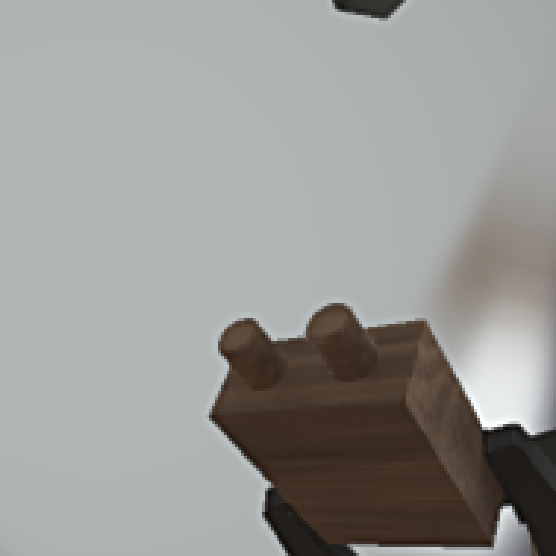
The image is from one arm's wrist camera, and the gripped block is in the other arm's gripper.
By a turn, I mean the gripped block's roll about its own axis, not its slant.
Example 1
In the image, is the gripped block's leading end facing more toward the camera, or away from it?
toward
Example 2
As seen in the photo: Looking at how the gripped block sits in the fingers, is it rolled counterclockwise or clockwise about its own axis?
clockwise
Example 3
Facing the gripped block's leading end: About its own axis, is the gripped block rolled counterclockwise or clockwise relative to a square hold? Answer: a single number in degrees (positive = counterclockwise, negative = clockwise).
-14
